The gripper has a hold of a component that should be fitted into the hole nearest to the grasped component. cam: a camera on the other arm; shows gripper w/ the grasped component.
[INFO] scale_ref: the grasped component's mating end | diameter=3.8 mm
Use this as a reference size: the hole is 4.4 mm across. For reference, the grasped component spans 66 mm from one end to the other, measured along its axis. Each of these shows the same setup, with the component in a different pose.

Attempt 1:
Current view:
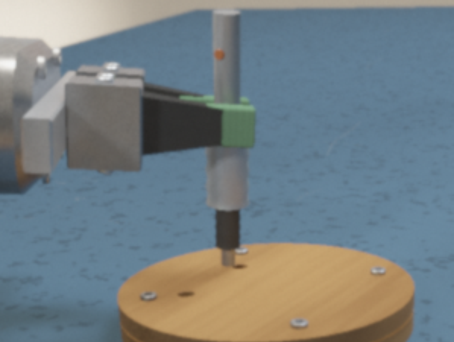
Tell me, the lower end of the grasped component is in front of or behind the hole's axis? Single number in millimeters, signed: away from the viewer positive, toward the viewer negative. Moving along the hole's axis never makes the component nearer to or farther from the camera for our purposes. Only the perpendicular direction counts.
-1.7
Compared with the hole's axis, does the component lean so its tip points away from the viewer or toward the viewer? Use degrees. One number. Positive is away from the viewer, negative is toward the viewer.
+6
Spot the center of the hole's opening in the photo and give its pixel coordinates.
[239, 266]
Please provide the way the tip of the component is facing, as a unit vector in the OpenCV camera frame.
[-0.05, 0.88, 0.47]
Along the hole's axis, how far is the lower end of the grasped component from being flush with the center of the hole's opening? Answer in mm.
1.4 mm

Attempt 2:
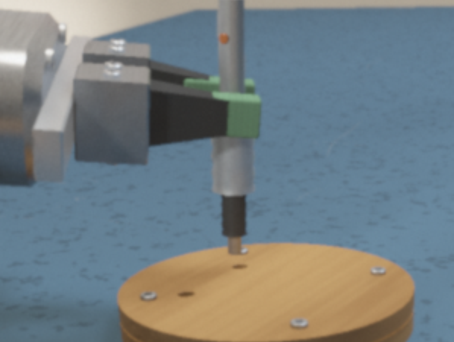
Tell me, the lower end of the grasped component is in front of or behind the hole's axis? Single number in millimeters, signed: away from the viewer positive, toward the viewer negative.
-0.6
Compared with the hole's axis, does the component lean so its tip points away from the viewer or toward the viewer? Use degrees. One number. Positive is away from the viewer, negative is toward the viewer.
+1
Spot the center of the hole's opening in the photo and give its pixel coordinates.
[239, 266]
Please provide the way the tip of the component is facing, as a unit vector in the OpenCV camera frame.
[-0.03, 0.91, 0.41]
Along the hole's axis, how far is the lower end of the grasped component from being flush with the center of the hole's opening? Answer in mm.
4.1 mm

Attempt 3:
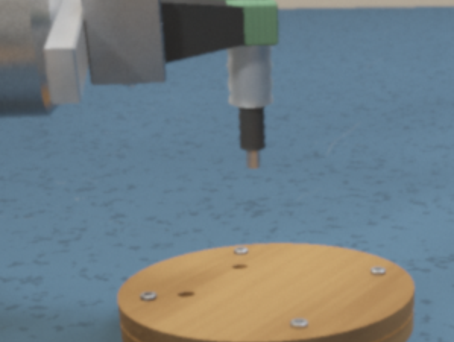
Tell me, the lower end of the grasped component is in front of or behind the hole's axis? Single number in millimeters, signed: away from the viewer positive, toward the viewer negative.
+1.8
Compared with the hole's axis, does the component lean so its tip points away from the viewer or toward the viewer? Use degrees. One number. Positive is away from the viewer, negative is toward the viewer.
+8
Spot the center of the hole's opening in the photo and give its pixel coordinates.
[239, 266]
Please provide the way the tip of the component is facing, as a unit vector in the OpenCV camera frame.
[-0.01, 0.86, 0.52]
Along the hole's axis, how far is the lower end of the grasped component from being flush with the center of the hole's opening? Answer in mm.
27.3 mm

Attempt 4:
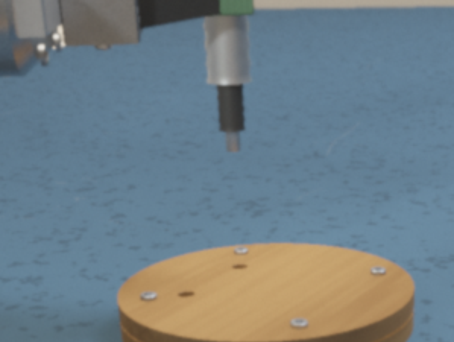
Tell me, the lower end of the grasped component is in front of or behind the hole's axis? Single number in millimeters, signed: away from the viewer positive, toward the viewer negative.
0.0
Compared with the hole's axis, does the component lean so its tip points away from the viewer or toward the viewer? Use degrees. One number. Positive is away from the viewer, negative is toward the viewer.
0
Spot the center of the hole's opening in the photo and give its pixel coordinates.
[239, 266]
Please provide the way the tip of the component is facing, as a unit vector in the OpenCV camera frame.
[0.02, 0.92, 0.39]
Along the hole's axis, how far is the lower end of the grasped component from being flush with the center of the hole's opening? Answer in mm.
32.1 mm

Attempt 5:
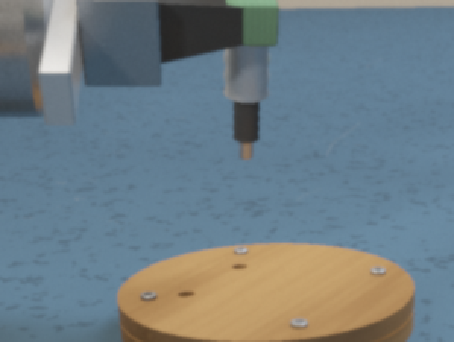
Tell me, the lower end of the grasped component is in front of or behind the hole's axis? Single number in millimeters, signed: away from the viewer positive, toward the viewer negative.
+0.1
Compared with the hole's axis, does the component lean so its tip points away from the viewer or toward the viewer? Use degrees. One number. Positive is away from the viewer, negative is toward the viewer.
+16
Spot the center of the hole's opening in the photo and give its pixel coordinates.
[239, 266]
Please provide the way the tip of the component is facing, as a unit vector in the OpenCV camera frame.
[-0.06, 0.78, 0.63]
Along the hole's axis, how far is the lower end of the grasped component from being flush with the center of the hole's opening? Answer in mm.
30.5 mm

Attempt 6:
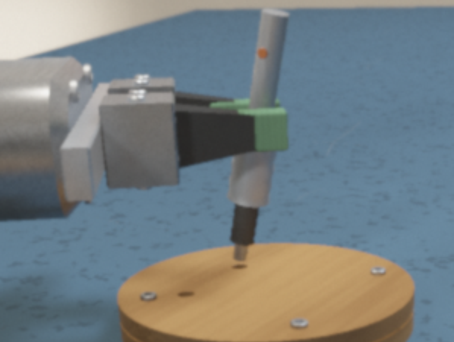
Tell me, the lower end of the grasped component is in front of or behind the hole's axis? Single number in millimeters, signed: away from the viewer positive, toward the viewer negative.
-0.1
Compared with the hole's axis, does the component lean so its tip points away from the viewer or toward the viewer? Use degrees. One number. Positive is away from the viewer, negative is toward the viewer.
+7
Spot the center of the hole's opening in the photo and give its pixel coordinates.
[239, 266]
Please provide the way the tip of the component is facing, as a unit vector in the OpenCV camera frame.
[-0.18, 0.86, 0.48]
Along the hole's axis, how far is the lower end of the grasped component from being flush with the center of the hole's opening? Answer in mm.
2.2 mm

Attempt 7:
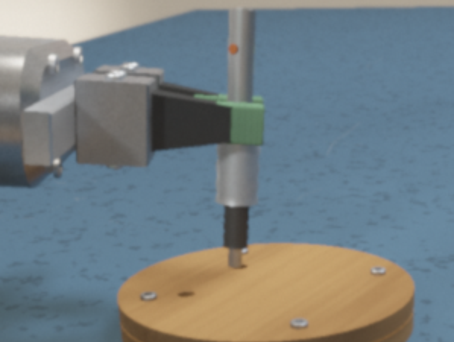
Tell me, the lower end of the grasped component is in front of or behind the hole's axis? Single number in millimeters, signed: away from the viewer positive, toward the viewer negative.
-3.9
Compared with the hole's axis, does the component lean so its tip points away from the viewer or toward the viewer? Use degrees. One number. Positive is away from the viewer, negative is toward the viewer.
-2
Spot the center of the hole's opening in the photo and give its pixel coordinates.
[239, 266]
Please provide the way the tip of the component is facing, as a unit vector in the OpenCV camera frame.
[-0.06, 0.94, 0.34]
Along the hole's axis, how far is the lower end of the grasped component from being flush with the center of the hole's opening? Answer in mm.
1.5 mm
